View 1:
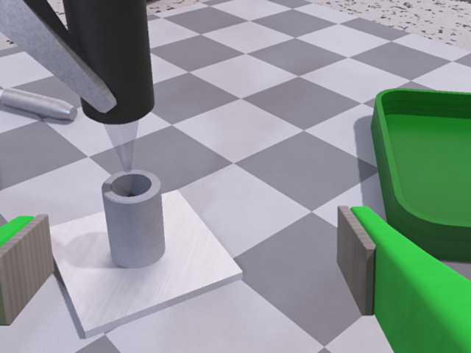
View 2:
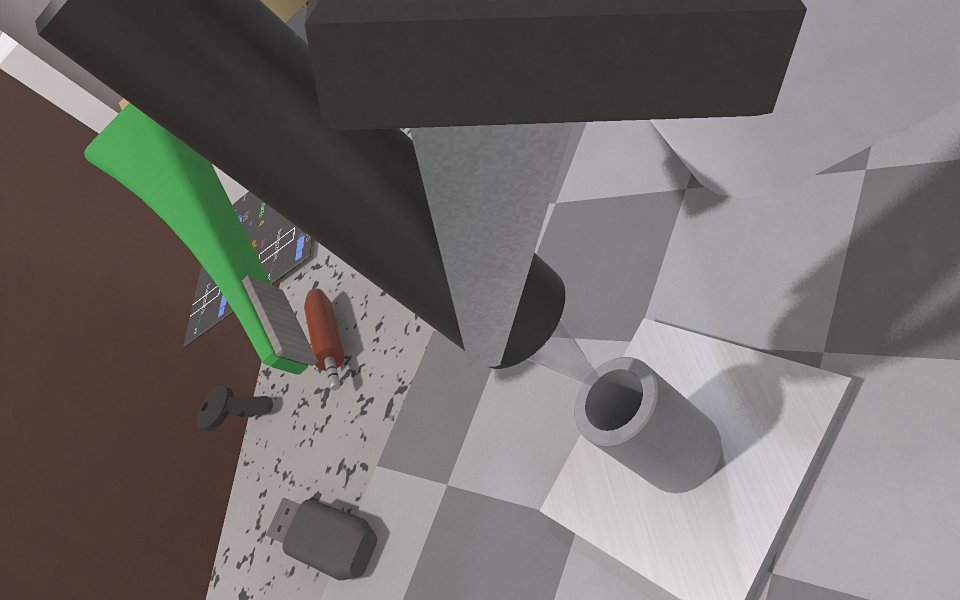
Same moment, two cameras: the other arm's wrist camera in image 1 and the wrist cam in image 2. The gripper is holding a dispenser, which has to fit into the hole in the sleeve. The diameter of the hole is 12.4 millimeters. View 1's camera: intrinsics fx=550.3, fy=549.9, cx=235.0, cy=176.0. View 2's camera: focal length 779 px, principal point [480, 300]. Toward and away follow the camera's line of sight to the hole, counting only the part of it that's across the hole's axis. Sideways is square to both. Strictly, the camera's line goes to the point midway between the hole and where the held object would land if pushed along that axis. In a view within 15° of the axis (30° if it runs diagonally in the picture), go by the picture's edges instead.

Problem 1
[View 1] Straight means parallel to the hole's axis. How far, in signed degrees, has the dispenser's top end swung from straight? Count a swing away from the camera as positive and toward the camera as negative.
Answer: -4°
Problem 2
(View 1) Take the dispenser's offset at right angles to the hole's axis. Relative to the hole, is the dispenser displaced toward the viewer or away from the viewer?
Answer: Toward the viewer
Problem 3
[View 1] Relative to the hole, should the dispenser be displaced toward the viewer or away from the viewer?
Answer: Away from the viewer
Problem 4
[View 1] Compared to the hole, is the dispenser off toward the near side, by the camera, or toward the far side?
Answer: Toward the near side, 1.1 mm.
